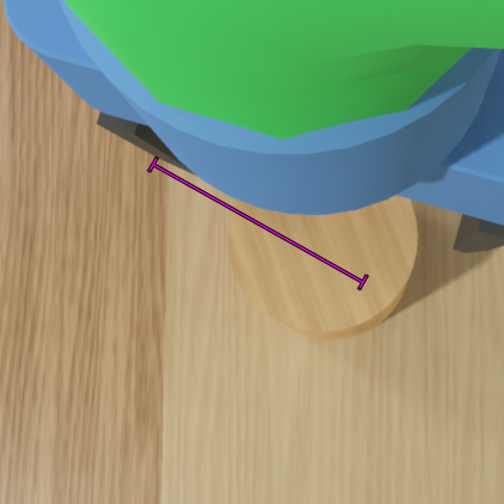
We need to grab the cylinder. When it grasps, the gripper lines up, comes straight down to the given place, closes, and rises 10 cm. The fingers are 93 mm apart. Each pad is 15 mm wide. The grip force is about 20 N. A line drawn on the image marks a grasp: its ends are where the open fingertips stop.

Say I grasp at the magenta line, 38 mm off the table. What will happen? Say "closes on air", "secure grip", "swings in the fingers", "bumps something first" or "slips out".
bumps something first
